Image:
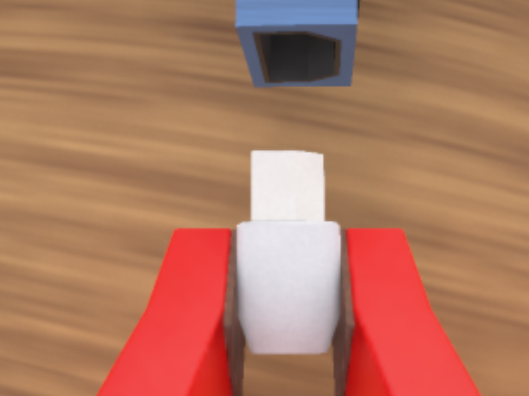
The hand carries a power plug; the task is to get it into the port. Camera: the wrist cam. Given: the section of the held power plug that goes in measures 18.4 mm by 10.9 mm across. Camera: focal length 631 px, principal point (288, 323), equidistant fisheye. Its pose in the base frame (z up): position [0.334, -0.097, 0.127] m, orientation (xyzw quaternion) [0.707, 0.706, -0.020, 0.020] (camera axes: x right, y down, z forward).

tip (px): (287, 162)
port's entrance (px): (299, 58)
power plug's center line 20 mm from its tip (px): (288, 283)
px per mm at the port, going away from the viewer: 2.5
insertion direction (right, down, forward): [0.00, -1.00, 0.00]
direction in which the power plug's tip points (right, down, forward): [-0.01, -1.00, -0.06]
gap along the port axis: 16.0 mm
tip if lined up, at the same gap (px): (299, 152)
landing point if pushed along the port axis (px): (288, 72)

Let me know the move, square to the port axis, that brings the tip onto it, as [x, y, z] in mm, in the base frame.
[0.0, 2.2, 5.8]

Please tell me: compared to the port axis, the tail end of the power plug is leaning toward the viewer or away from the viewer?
away

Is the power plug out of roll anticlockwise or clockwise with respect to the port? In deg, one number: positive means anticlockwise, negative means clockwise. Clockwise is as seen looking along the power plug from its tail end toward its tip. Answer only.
-3.3

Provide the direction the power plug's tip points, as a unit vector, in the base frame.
[-1.00, 0.00, 0.06]

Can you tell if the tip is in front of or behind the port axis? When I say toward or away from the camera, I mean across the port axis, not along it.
behind

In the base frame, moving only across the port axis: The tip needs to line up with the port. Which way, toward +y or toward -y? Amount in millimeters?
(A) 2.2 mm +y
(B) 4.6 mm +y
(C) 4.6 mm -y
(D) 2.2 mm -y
A

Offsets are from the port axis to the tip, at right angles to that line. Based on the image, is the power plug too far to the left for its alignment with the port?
Yes

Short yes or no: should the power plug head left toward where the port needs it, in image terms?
No
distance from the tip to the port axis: 6.2 mm
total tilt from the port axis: 3.2°
